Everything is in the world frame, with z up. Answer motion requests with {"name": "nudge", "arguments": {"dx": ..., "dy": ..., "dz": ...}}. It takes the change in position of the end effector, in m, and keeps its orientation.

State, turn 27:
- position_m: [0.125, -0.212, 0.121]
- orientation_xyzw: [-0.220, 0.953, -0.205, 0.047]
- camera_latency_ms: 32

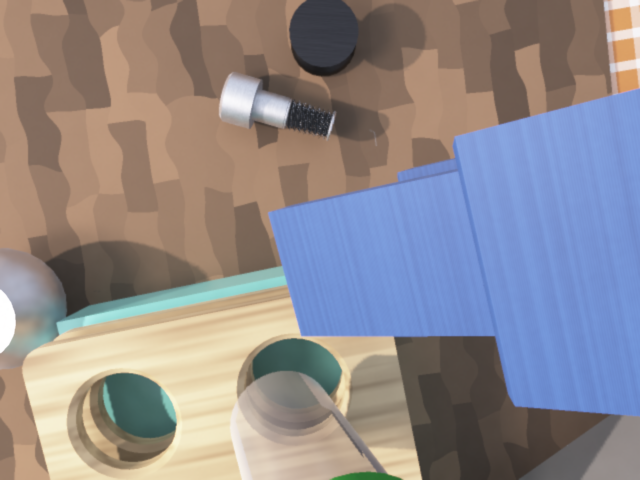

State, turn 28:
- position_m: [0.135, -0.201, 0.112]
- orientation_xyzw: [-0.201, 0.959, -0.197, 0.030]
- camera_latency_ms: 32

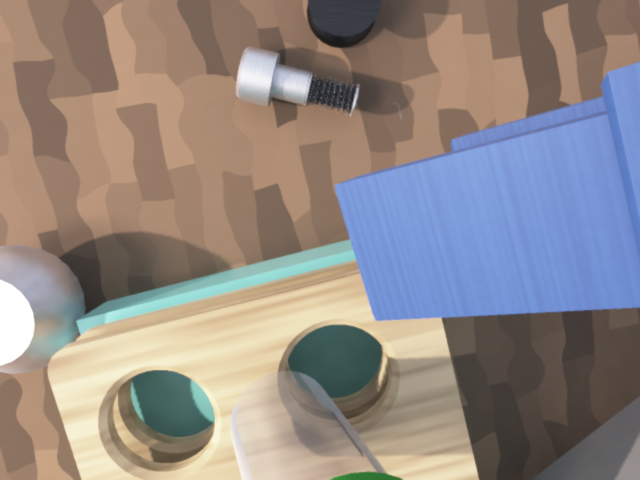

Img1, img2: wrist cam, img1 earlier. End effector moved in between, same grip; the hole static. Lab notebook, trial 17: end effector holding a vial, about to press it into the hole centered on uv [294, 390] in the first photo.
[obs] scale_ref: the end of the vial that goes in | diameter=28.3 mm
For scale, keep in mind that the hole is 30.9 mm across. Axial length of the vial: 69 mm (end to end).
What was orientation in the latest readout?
[-0.201, 0.959, -0.197, 0.030]
